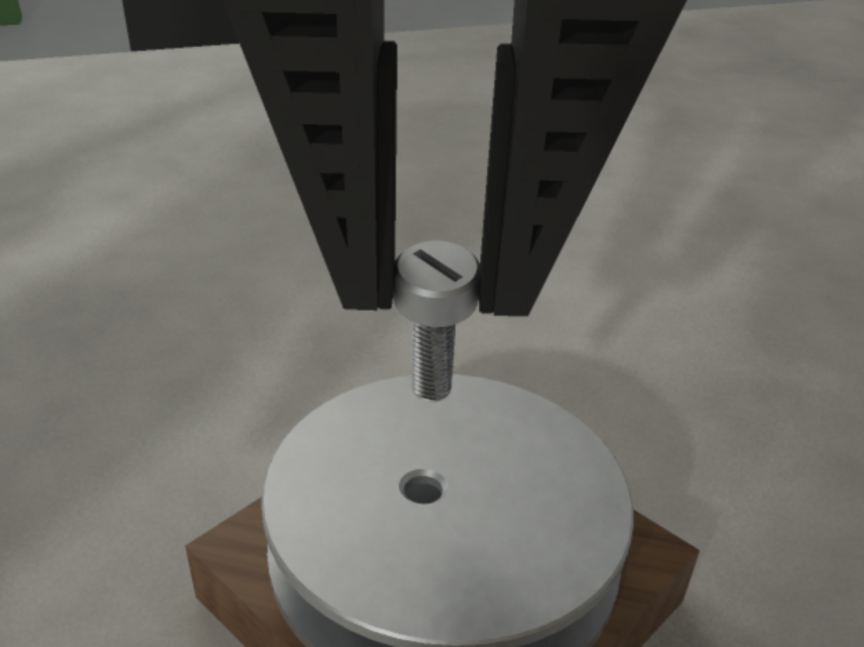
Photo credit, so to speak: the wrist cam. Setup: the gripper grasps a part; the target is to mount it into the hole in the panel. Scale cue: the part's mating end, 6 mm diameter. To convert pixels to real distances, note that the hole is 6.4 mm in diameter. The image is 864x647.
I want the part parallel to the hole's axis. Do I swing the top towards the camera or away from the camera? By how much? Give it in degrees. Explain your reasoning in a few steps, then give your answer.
Lower end at (431, 388)
20 mm back along its center line: (436, 286)
If it were straight, that would be at (436, 273)
The difference has a component of 12.0 px towards the camera
At about 3.99 px/mm, that's 12.0 / 3.99 = 3.0 mm
Its top leans asin(3.0 / 20) = 9° that way, so its lower end points away from the camera
Answer: 9° away

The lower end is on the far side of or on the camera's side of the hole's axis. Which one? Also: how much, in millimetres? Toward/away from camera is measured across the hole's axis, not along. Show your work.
Lower end at (431, 388), hole at (423, 486)
Gap along the axis ≈ 20.2 mm
Pushed straight in, it lands at (427, 484)
Its miss has a component of 1.7 px away from the camera
Scale that way ≈ 4.4 px/mm
Offset = 1.7 / 4.4 = 0.4 mm
Answer: 0.4 mm to the far side
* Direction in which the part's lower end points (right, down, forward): [0.01, 0.69, 0.73]
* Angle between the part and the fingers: 9°
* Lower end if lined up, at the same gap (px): (427, 389)
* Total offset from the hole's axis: 0.8 mm
